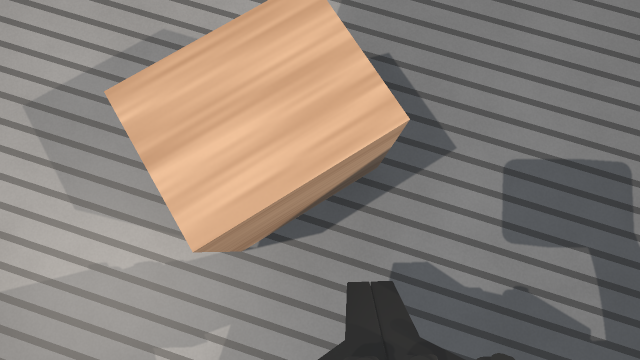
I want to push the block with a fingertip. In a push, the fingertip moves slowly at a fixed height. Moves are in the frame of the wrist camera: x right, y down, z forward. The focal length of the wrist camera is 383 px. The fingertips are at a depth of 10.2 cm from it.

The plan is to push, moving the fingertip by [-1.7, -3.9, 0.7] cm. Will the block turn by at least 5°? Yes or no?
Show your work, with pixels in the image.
The push goes from [369, 299] to [308, 156].
In the image, it goes mostly up.
The center of mass is at [270, 137]. Projected to the push's height, it's at [268, 133].
The push's line passes right of the center of mass.
Pushing up, right of the center of mass, turns it counterclockwise.
Answer: Yes

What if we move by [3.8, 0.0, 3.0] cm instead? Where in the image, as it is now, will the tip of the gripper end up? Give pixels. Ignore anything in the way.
[468, 272]

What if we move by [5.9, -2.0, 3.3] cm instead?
[525, 214]
